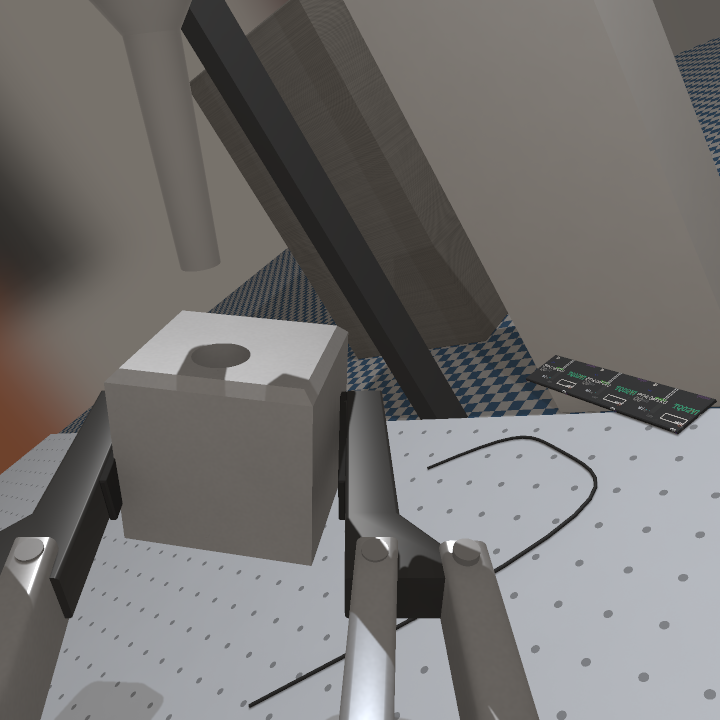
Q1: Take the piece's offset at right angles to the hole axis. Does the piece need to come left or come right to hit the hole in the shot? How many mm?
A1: Right, 2.9 mm
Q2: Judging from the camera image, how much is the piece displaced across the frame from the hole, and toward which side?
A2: 2.9 mm toward the left
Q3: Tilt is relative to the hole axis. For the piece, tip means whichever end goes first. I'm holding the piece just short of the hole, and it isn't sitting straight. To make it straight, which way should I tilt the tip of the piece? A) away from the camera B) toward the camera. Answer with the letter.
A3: A
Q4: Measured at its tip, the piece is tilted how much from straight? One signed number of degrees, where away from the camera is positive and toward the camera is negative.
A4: -1.7°
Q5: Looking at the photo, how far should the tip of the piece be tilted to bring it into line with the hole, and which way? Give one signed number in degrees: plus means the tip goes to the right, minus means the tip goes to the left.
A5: -8.0°
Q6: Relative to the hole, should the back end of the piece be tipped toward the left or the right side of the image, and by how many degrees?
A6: Toward the right side, 8.0 degrees
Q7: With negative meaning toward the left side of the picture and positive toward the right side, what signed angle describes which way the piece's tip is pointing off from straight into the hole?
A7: +8.0°
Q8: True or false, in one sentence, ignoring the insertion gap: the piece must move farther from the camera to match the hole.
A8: False, it must not move farther from the camera.
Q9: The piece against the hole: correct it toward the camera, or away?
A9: toward the camera
